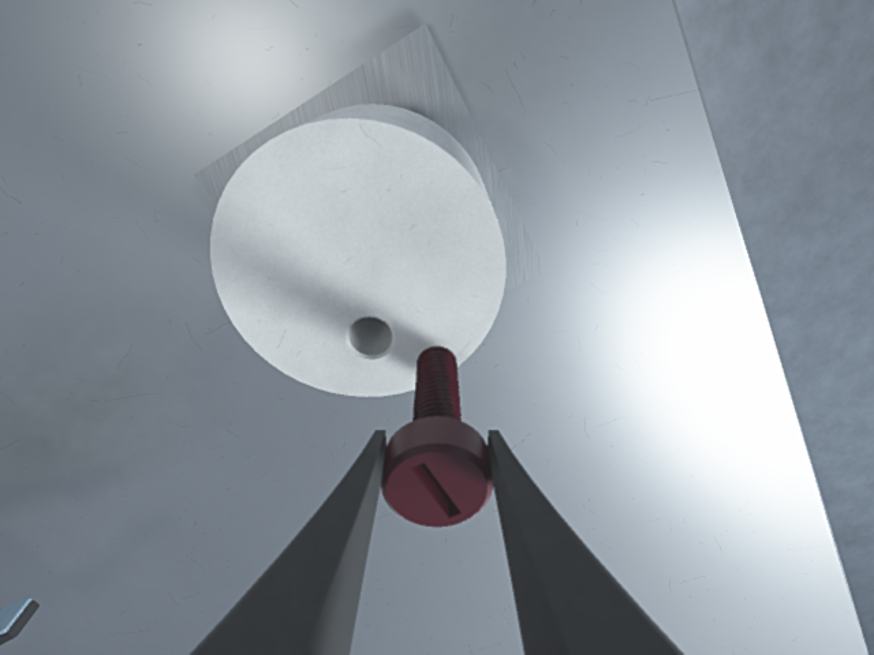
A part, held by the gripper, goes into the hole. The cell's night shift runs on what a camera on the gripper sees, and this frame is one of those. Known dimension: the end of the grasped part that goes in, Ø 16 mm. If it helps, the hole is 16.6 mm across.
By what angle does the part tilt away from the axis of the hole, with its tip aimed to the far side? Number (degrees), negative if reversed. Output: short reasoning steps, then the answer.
Tip at x=437, y=362
50 mm back along its center line: x=437, y=450
If it were straight, that would be at x=437, y=450
The difference has a component of 0.0 px to the far side
At about 2.64 px/mm, that's 0.0 / 2.64 = 0.0 mm
Its tail end leans asin(0.0 / 50) = 0° that way
Final answer: 0
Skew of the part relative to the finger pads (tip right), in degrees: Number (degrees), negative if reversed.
0
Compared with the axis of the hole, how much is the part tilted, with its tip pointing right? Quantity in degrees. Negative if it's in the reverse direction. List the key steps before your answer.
Tip at x=437, y=362
50 mm back along its center line: x=437, y=450
If it were straight, that would be at x=437, y=450
The difference has a component of 0.0 px right
At about 3.36 px/mm, that's 0.0 / 3.36 = 0.0 mm
Its tail end leans asin(0.0 / 50) = 0° that way
Final answer: 0
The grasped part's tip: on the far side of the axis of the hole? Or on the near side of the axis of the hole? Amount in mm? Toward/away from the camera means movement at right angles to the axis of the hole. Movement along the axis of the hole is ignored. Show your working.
Tip at x=437, y=362, hole at x=370, y=338
Gap along the axis ≈ 0.1 mm
Pushed straight in, it lands at x=437, y=362
Its miss has a component of 17.1 px to the far side
Scale that way ≈ 2.29 px/mm
Offset = 17.1 / 2.29 = 7.5 mm
Final answer: Far side, 7.5 mm
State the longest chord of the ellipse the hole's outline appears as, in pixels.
44 px
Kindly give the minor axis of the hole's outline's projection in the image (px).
38 px
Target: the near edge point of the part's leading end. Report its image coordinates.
x=439, y=346
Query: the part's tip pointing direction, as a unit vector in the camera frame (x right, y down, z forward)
[0.00, -0.46, 0.89]
